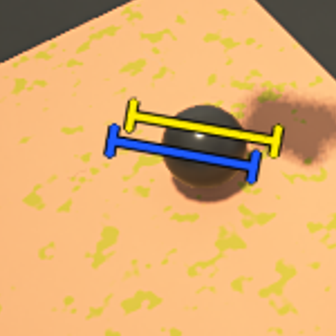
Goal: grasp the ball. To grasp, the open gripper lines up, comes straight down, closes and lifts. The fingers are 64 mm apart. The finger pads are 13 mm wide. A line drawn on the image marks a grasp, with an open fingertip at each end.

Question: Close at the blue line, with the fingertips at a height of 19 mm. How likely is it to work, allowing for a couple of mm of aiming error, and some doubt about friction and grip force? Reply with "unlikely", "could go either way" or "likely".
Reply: likely
